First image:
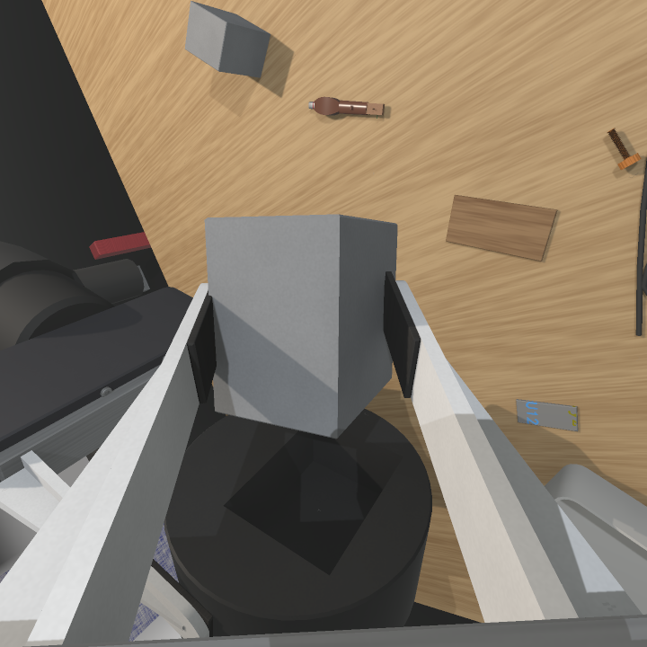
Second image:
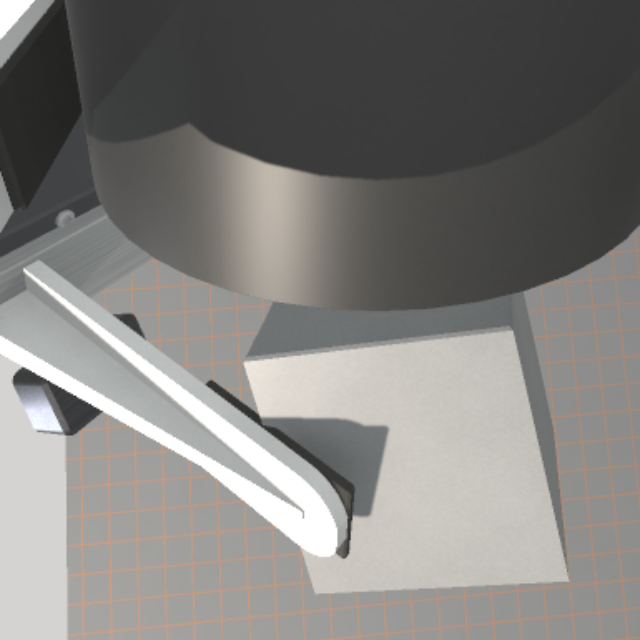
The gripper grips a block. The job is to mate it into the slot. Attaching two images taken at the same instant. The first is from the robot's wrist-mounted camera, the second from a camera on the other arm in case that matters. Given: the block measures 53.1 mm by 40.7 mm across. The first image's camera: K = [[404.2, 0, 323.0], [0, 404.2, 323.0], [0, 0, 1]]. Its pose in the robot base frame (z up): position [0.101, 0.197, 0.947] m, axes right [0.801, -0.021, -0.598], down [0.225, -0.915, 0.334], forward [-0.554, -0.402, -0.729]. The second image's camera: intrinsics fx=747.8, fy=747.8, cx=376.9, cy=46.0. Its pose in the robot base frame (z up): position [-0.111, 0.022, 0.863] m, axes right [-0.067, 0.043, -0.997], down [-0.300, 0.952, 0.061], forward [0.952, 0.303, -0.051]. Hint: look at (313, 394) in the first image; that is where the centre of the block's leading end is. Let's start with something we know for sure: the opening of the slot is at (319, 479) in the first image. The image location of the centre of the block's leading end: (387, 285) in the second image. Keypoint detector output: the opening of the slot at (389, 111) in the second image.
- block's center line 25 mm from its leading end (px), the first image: (312, 323)
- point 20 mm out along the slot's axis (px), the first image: (319, 440)
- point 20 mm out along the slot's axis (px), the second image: (388, 197)
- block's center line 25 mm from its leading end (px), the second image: (413, 385)
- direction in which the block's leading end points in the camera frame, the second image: [-0.23, -0.95, -0.20]
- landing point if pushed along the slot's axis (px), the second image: (388, 117)
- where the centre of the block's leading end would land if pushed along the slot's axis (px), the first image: (313, 477)
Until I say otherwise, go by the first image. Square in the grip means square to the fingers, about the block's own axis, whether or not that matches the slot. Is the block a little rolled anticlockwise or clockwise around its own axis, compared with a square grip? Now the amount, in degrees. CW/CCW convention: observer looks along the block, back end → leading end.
27.7° clockwise
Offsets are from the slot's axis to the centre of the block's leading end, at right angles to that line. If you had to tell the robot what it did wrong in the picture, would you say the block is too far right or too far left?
I'd say it's too far left.
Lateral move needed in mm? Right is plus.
2.4 mm
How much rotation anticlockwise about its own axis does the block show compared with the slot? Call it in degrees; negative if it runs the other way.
7.8
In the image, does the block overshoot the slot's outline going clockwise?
No.
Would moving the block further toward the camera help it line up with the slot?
Yes
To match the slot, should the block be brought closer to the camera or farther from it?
Closer
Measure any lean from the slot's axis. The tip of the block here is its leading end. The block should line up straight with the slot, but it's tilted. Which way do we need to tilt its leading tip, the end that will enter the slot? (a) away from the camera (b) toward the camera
a
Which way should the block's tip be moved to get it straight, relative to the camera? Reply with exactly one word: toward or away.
away
